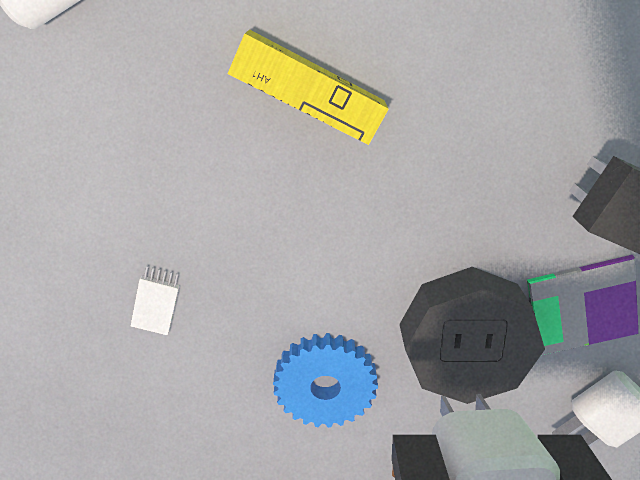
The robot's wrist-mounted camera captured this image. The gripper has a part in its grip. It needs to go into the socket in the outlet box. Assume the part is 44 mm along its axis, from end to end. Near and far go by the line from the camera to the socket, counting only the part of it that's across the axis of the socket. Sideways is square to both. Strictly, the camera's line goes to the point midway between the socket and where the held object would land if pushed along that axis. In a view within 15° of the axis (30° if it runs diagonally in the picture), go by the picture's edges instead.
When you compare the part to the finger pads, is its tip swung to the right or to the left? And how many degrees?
4.8 deg left
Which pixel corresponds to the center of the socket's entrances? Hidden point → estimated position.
[473, 341]
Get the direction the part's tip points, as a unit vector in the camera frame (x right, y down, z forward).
[-0.08, -0.26, 0.96]
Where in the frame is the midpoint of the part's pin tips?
[460, 402]
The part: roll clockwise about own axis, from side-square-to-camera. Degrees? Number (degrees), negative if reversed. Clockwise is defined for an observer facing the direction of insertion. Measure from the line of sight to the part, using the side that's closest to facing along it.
30.2
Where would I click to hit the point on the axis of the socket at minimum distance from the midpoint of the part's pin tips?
[498, 402]
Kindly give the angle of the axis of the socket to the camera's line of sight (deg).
38.4
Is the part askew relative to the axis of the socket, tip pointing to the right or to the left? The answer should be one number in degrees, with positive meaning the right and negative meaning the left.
-8.3
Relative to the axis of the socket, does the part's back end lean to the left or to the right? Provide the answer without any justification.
Right
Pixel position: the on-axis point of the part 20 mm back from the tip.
[480, 436]
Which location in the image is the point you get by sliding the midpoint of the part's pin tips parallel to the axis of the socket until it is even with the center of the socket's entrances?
[440, 341]
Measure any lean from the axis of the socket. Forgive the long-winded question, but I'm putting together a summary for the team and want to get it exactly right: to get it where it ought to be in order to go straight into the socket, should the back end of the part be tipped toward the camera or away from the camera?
Away
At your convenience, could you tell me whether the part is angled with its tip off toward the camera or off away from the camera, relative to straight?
Away
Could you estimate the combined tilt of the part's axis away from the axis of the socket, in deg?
11.2
